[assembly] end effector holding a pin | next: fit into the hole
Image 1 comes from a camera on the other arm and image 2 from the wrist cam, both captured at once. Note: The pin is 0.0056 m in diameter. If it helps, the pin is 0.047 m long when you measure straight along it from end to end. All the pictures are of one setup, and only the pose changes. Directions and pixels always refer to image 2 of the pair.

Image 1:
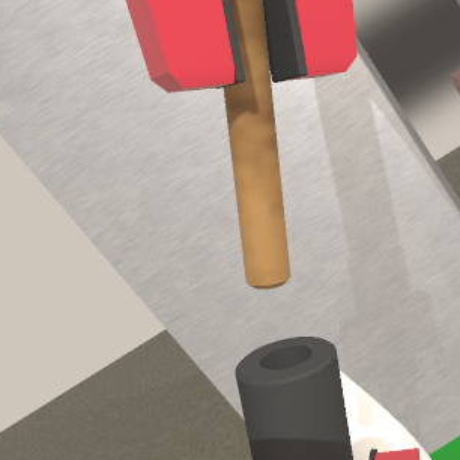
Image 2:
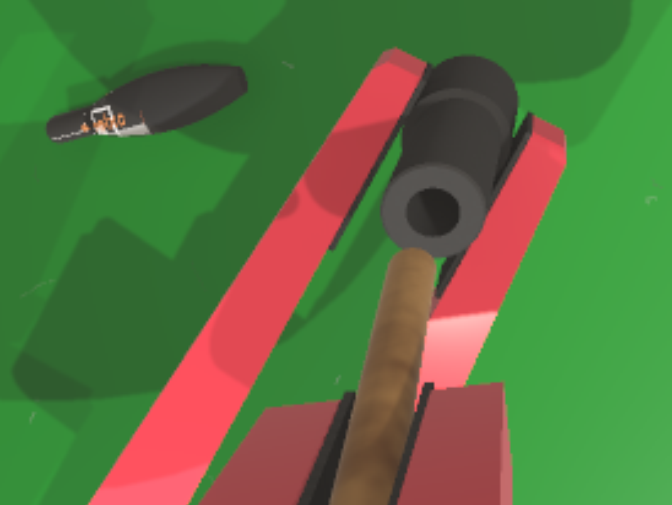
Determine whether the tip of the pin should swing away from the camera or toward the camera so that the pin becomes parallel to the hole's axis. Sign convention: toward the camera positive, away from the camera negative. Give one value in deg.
2
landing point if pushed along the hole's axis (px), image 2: (427, 221)

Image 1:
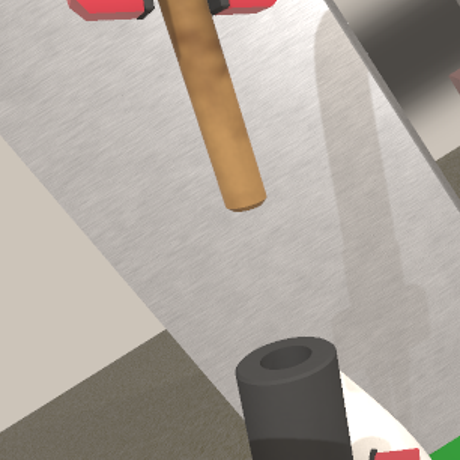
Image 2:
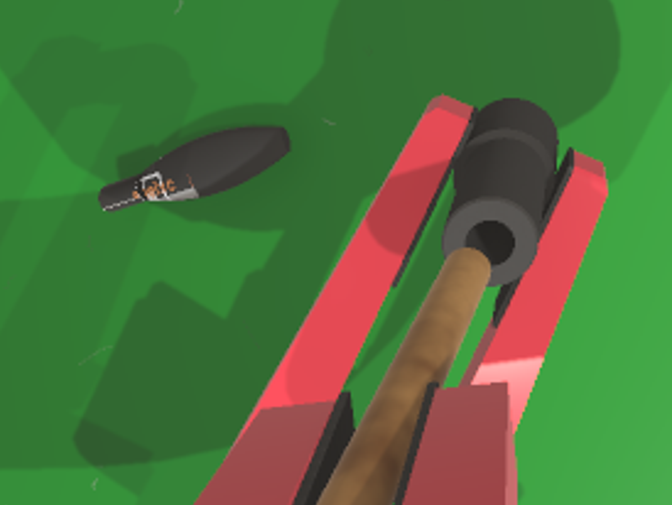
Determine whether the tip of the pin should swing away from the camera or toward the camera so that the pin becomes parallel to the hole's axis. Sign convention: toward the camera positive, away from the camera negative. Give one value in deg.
-3
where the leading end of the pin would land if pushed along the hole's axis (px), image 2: (486, 196)

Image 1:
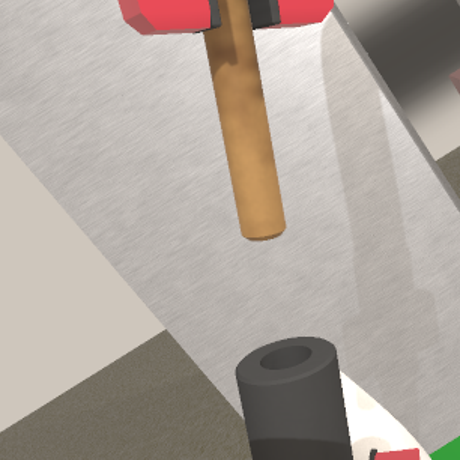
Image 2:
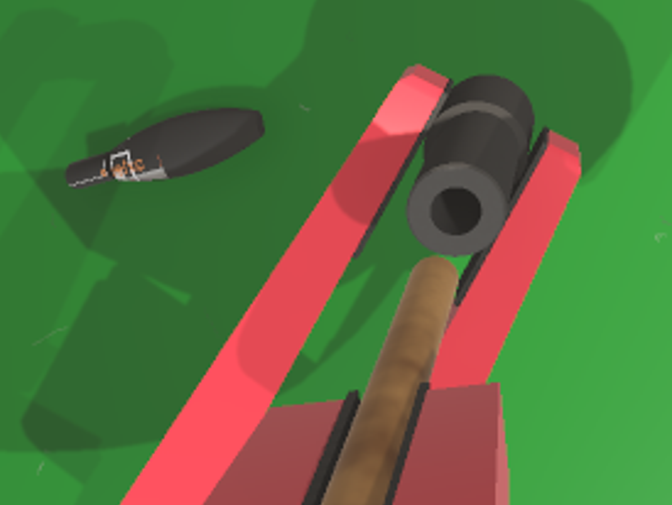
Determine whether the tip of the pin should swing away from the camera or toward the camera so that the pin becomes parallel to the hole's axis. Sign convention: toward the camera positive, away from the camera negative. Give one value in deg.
0
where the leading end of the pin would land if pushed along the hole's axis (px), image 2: (455, 215)
